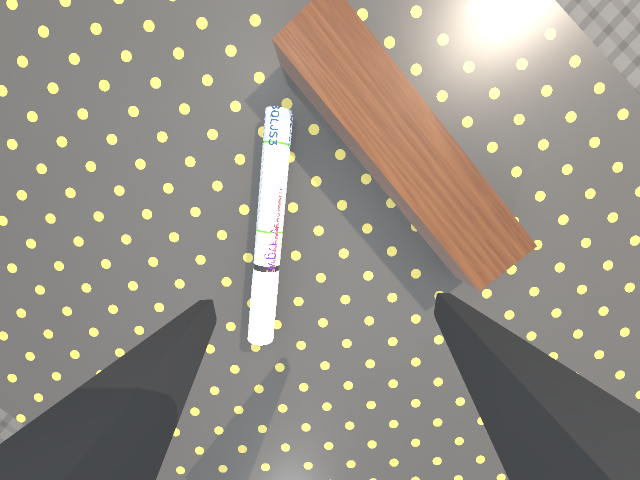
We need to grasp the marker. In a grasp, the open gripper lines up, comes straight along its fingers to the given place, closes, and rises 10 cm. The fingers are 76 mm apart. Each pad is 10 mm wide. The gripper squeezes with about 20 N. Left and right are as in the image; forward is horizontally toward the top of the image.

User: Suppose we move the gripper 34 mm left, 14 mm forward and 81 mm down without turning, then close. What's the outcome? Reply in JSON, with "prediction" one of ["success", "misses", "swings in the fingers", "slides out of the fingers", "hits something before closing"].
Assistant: {"prediction": "success"}

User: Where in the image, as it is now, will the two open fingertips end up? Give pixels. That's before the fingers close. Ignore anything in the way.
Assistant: [207, 237] and [330, 233]

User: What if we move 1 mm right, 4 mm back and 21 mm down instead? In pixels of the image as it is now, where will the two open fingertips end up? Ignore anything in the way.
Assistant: [235, 298] and [416, 293]

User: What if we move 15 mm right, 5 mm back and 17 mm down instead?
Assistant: [266, 305] and [454, 300]
